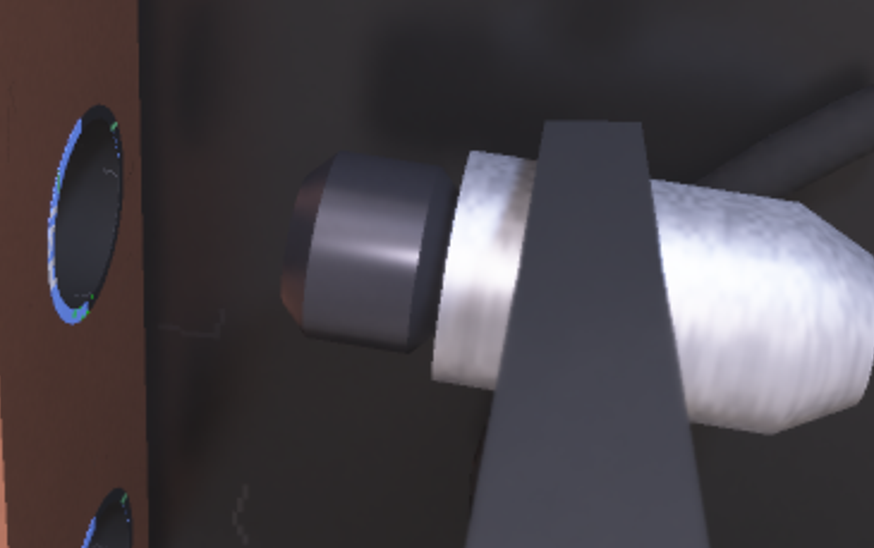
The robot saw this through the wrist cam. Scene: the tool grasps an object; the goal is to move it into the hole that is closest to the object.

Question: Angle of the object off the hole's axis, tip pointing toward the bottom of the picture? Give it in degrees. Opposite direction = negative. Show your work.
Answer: Tip at [297, 238]
50 mm back along its center line: [853, 328]
If it were straight, that would be at [859, 284]
The difference has a component of 44.3 px toward the bottom of the picture
At about 11.52 px/mm, that's 44.3 / 11.52 = 3.8 mm
Its rear end leans asin(3.8 / 50) = 4° that way, so its tip points toward the top of the picture
=> -4

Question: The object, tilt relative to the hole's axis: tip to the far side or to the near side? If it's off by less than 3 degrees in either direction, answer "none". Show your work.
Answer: Tip at [297, 238]
50 mm back along its center line: [853, 328]
If it were straight, that would be at [859, 284]
The difference has a component of 2.3 px to the far side
At about 2.23 px/mm, that's 2.3 / 2.23 = 1.0 mm
Its rear end leans asin(1.0 / 50) = 1° that way, so its tip points to the near side
=> none
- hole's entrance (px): [88, 212]
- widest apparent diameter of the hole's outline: 192 px
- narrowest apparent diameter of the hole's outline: 60 px
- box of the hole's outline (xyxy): [53, 118, 118, 308]
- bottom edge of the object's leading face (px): [285, 304]
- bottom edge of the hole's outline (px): [74, 309]
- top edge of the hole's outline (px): [100, 118]
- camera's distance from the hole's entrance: 14.1 cm
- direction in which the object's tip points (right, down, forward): [-0.99, -0.16, 0.01]
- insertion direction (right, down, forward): [-1.00, -0.08, 0.02]
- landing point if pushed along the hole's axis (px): [82, 220]
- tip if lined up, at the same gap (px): [301, 230]
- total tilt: 5 degrees
